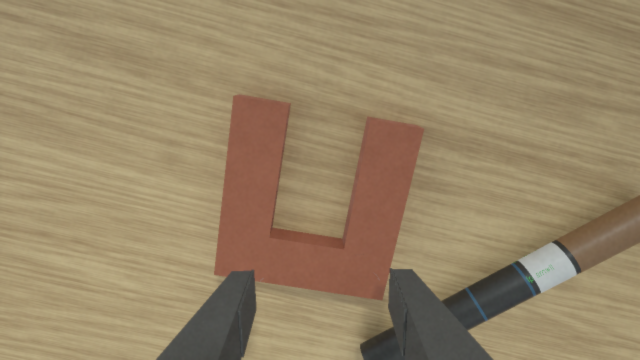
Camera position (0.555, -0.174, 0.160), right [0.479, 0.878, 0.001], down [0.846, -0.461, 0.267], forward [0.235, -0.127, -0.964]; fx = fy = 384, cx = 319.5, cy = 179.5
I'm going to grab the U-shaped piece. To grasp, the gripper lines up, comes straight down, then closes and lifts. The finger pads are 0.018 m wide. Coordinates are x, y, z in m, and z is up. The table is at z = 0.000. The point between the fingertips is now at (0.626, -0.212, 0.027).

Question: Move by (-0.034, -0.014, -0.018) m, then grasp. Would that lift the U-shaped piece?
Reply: Yes

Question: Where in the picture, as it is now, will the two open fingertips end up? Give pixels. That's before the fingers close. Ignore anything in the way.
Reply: (191, 217) and (315, 216)
